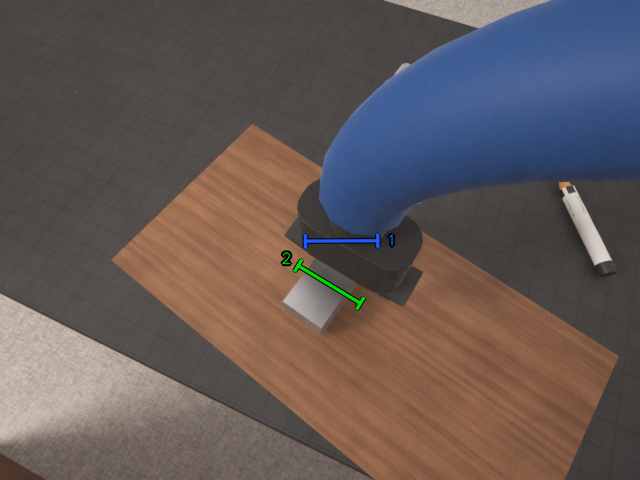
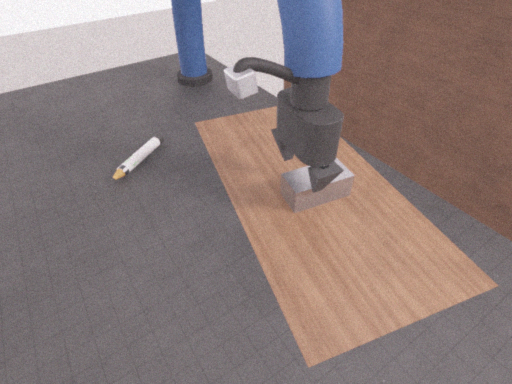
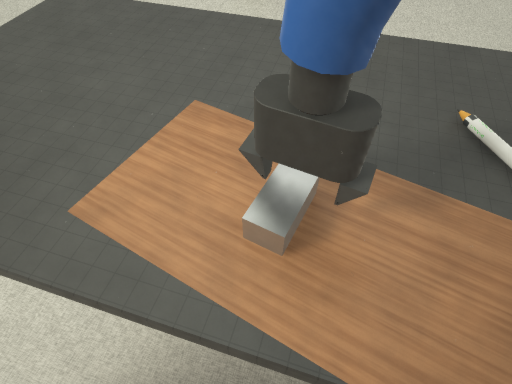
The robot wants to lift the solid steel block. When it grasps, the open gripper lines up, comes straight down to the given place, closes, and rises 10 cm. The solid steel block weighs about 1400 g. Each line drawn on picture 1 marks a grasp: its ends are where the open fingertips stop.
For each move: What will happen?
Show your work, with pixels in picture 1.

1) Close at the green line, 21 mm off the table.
Open fingertips: [298, 265] and [360, 303]
Way in: clear.
The fingers overlap it by 18 mm from their tips.
Width at the pads: 48 mm
Once gripped, the pads press on it head-on.
Weight: about 1400 g
Center of mass: [328, 283], 1 mm horizontally from the middle of where it's gripped
The pads can hold that.
Answer: It's held firmly, and lifts cleanly.
